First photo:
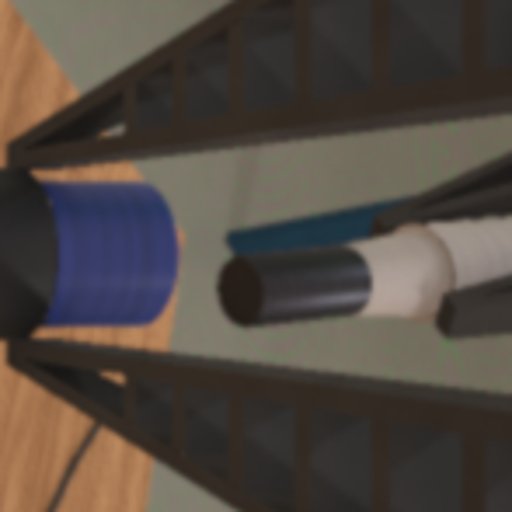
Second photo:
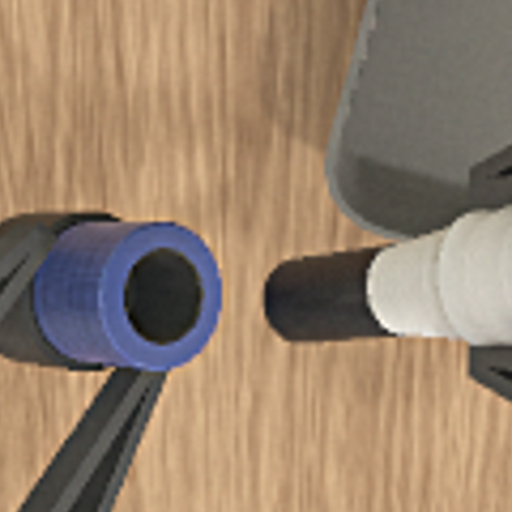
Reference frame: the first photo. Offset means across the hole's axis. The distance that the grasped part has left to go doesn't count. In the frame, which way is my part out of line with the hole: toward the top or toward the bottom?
bottom
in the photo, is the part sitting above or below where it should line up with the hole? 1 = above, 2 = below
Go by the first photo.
2
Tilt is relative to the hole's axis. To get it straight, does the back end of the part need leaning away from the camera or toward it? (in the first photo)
Toward the camera
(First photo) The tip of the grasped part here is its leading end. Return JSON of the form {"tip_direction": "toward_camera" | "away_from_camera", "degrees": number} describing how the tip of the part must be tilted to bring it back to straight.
{"tip_direction": "away_from_camera", "degrees": 4}
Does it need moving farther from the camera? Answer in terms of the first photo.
No.
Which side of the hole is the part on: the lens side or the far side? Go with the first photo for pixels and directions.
the far side
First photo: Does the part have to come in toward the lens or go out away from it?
in
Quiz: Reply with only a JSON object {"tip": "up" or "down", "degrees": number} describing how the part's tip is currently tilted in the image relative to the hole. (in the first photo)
{"tip": "down", "degrees": 4}
